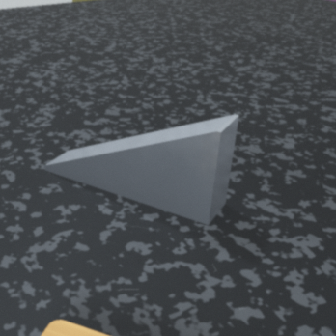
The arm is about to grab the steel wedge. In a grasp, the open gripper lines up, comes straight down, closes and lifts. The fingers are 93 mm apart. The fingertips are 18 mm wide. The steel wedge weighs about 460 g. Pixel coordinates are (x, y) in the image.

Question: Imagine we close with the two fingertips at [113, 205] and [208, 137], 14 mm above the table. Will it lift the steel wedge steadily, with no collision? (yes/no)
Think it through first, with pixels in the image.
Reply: Way in: clear.
The fingers overlap it by 25 mm from their tips.
Width at the pads: 22 mm
Once gripped, the pads press on it head-on.
Weight: about 460 g
Center of mass: [155, 166], 3 mm horizontally from the middle of where it's gripped
The pads can hold that.
Answer: yes
